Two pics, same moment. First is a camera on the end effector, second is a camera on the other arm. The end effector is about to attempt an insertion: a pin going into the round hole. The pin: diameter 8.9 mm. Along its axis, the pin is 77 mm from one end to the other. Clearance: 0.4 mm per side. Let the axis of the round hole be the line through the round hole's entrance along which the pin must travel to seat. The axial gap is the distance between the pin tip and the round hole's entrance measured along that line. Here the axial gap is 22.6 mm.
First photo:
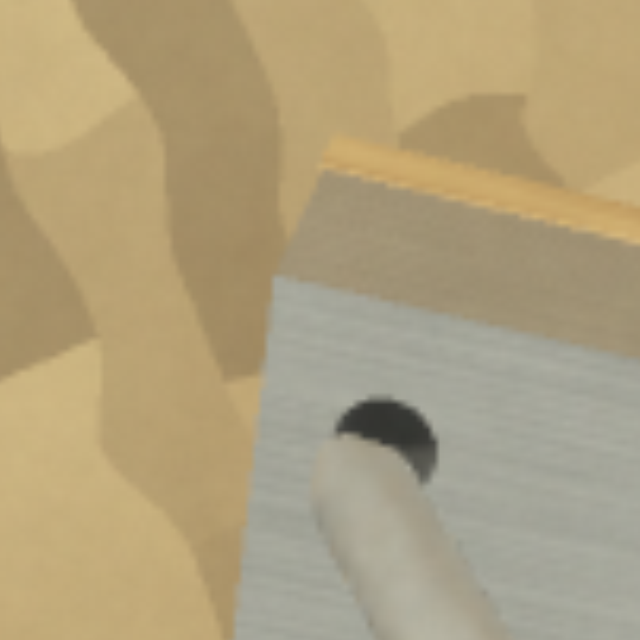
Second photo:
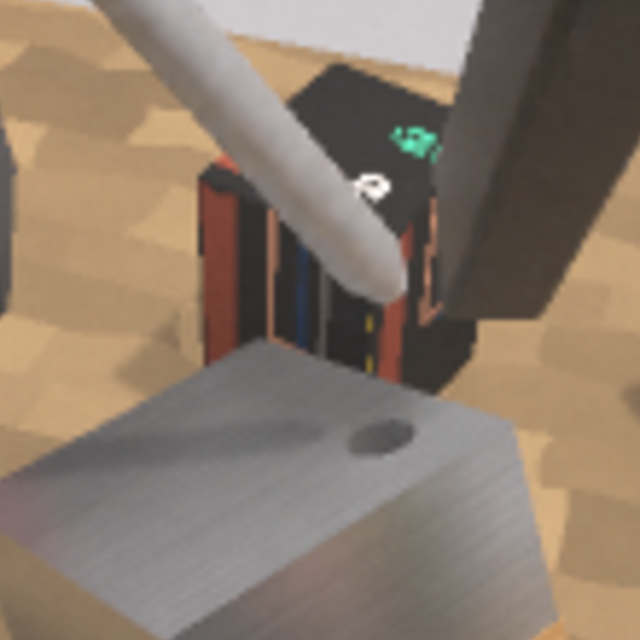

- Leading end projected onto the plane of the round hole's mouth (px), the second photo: [433, 446]
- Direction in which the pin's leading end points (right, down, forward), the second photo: [0.61, 0.63, 0.48]

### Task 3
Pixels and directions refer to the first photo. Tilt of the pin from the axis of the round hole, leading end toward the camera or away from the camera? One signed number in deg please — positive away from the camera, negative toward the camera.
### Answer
0
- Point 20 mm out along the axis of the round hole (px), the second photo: [344, 305]
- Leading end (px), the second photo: [393, 290]
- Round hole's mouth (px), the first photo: [384, 450]
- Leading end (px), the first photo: [343, 459]
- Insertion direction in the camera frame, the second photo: [0.27, 0.88, 0.39]
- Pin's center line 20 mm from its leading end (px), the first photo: [421, 598]

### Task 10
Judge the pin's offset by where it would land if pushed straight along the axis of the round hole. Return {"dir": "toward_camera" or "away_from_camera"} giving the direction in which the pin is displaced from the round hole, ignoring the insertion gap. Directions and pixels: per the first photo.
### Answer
{"dir": "toward_camera"}

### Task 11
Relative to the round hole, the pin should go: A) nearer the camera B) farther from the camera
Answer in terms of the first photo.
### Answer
B
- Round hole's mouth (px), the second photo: [380, 438]

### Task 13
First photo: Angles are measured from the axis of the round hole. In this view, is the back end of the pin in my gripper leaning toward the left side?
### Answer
No

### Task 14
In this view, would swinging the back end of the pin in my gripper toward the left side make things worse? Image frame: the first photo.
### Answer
No
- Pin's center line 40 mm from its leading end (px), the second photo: [194, 59]
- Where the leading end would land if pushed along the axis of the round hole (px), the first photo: [375, 356]
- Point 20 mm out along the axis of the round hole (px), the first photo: [358, 545]

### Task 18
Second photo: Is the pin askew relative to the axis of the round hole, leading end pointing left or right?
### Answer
Right

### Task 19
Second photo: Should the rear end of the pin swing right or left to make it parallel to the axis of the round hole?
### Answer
Right
